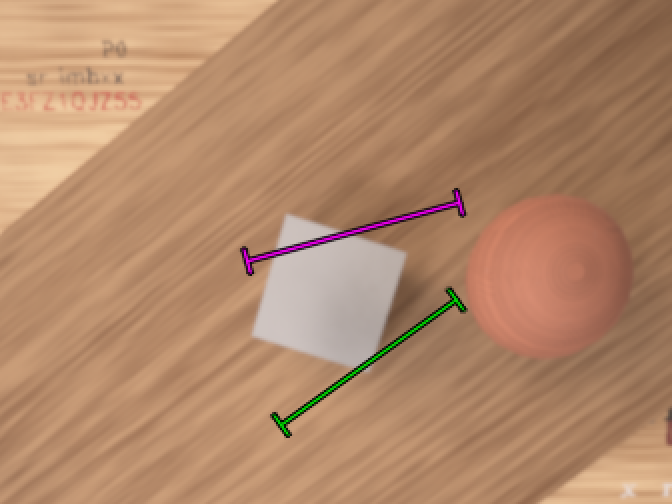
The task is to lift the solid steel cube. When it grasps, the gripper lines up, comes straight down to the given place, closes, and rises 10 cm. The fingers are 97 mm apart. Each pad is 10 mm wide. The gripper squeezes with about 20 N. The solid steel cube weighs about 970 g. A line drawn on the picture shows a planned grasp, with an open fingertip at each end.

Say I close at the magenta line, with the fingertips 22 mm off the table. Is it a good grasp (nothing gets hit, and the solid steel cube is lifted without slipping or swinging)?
No
